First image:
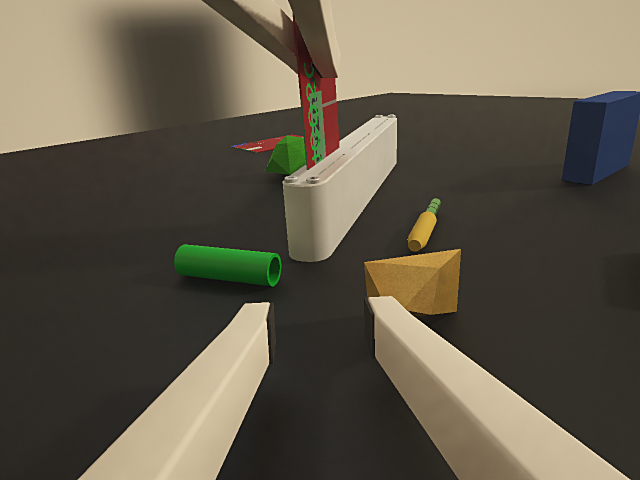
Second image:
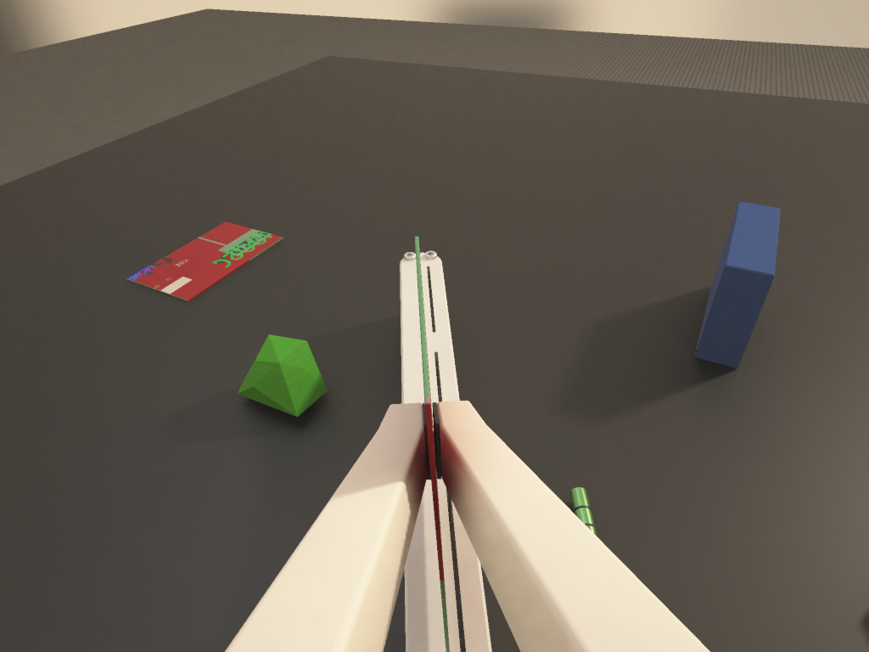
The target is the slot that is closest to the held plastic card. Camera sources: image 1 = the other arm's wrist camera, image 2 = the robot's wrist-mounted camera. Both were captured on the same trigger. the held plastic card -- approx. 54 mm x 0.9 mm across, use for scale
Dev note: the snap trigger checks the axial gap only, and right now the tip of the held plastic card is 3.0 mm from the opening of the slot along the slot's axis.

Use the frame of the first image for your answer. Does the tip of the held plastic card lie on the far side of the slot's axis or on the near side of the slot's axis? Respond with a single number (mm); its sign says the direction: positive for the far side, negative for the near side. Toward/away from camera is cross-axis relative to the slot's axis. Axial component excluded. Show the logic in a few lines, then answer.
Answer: The first image: bottom at (324, 157), slot at (330, 165)
The second image: bottom at (440, 552), slot at (455, 568)
Let g be the gap along the axis, d the offset away from the first image's camera, and s the offset to the right in the first image
s ≈ -2.6 mm
In the first image it looks 4.0 mm out along the axis: 0.97 g + 0.23 d = 4.0
In the second image it looks 4.3 mm out along the axis: 0.49 g + 0.8 d + 0.34 s = 4.3
Solving: g = 3.0 mm, d = 4.6 mm
Answer: 4.6
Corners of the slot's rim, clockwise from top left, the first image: (312, 178), (342, 154), (344, 154), (315, 178)
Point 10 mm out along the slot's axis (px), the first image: (329, 146)
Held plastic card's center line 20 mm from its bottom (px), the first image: (321, 119)
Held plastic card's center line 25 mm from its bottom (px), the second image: (436, 498)
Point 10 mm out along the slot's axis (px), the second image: (455, 549)
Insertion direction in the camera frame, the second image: [0.02, 0.79, 0.61]
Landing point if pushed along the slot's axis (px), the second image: (441, 558)
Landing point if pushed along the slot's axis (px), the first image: (325, 163)

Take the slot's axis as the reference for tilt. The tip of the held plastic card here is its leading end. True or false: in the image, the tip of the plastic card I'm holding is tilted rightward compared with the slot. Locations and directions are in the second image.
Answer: True

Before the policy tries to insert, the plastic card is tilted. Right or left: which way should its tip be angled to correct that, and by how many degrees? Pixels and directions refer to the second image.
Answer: Left, 2 degrees
